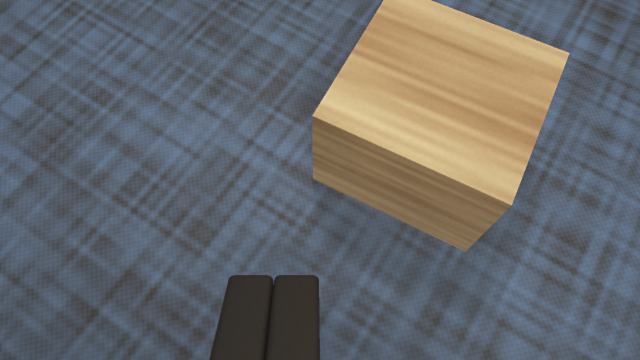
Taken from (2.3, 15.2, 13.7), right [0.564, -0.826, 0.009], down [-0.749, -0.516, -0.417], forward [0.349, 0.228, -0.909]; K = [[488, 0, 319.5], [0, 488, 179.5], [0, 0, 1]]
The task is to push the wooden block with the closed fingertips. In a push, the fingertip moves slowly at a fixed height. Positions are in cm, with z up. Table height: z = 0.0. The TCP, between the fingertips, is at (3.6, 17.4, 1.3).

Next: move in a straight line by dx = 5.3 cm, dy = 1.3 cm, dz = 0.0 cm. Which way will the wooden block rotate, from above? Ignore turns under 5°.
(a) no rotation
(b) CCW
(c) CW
c

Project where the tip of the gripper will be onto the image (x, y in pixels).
(345, 124)

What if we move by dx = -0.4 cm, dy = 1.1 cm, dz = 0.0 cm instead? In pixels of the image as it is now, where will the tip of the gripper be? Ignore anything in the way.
(233, 287)

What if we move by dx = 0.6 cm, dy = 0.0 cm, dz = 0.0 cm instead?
(288, 281)

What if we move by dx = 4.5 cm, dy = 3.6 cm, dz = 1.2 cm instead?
(263, 80)
